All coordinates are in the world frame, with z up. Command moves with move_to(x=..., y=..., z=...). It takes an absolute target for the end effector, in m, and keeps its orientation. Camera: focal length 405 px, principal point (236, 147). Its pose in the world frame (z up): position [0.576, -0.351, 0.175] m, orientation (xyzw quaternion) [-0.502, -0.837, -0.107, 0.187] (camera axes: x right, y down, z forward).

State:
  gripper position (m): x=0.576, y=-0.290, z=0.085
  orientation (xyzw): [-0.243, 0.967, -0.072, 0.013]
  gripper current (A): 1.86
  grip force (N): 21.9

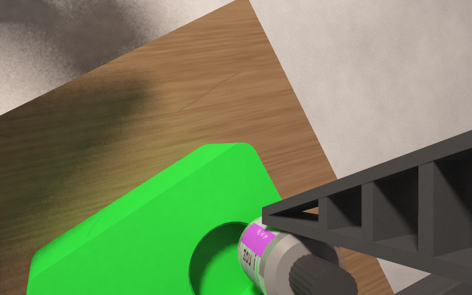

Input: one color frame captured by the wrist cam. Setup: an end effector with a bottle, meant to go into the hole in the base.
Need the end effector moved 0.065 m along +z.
move_to(x=0.576, y=-0.290, z=0.150)

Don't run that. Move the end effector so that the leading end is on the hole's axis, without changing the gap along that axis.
move_to(x=0.586, y=-0.295, z=0.085)

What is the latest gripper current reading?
1.86 A
